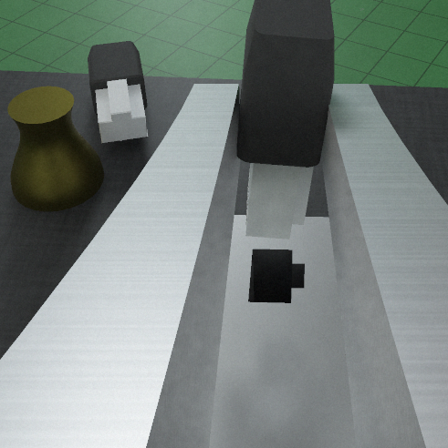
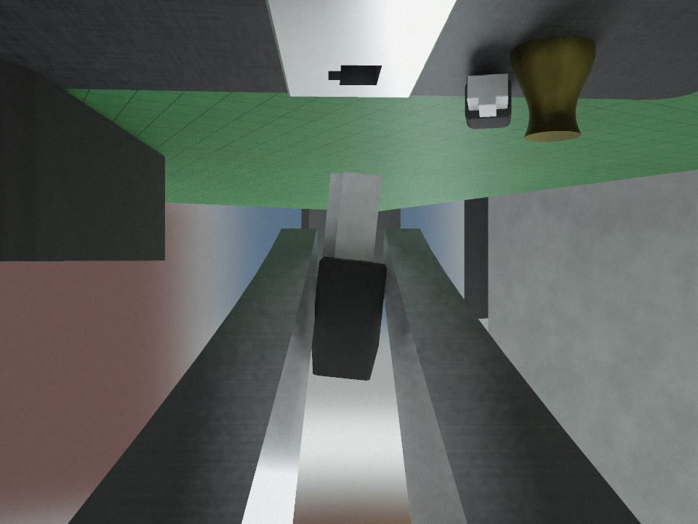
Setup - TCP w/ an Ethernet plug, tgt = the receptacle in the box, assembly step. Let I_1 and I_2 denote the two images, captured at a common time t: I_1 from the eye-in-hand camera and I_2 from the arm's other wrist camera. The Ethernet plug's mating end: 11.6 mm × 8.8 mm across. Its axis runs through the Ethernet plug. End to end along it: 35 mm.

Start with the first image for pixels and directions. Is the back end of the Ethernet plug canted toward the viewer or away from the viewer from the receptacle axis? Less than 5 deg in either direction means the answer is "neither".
neither
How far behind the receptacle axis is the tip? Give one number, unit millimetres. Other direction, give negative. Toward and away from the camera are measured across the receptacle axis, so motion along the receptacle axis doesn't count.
-4
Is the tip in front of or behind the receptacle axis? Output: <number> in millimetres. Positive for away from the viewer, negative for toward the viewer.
-4
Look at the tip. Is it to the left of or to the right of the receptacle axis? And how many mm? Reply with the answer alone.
0 mm
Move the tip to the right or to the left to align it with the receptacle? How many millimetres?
0 mm
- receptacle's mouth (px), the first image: (271, 275)
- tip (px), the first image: (267, 212)
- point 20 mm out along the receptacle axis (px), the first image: (270, 190)
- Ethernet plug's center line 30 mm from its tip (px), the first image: (289, 46)
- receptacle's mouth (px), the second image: (359, 75)
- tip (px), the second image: (362, 177)
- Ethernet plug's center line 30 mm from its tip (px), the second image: (344, 343)
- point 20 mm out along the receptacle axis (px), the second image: (359, 183)
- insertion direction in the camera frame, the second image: [0.00, -1.00, 0.00]
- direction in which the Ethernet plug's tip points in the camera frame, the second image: [0.10, -0.99, -0.02]
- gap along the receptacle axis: 19 mm
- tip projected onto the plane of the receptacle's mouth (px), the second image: (362, 68)
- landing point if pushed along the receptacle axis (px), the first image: (268, 295)
